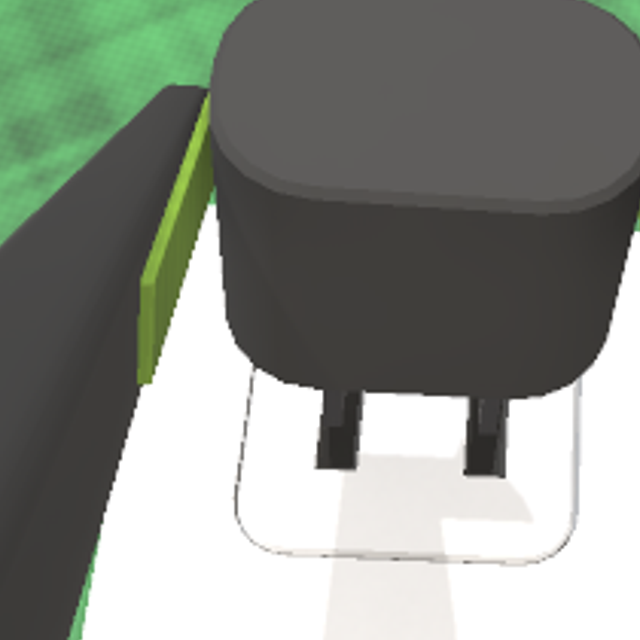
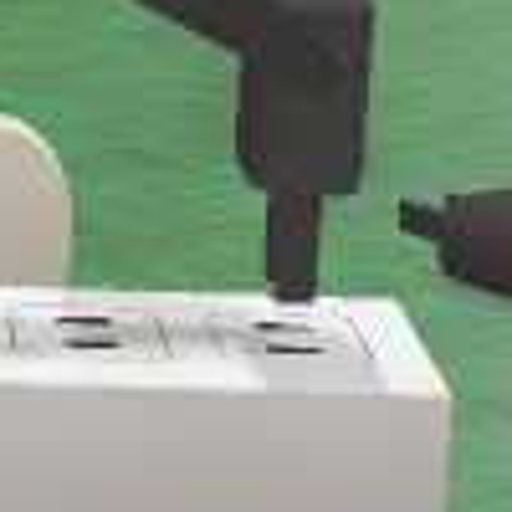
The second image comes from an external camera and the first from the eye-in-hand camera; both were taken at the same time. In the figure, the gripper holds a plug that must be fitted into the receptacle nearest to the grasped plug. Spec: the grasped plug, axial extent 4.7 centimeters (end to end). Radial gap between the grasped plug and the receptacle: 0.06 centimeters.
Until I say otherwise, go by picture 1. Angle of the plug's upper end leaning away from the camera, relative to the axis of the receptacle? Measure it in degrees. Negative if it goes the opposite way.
0

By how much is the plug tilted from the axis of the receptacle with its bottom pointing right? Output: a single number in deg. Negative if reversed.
0

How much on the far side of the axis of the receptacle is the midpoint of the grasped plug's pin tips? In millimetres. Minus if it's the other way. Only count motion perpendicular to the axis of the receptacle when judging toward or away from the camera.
-0.6
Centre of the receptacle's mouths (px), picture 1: [414, 427]
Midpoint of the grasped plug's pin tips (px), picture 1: [412, 397]
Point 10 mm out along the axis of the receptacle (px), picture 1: [417, 376]
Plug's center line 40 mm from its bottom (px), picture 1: [433, 140]
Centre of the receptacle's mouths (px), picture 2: [289, 338]
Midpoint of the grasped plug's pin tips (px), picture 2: [288, 292]
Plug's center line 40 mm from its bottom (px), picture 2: [306, 33]
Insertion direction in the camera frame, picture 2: [-0.09, 0.94, 0.33]
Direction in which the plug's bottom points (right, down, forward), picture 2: [-0.09, 0.94, 0.34]
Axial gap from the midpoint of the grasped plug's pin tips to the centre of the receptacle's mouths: 7.3 mm
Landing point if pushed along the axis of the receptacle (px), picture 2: [285, 337]
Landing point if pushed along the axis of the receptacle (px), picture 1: [410, 433]
